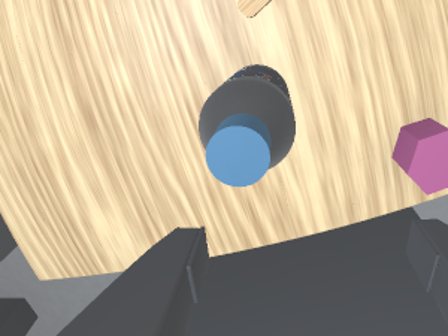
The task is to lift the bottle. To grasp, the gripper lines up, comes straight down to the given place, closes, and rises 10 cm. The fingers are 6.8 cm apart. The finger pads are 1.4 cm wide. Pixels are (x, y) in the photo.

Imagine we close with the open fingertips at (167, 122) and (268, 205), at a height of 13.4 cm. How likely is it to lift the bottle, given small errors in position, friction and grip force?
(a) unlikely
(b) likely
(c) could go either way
a
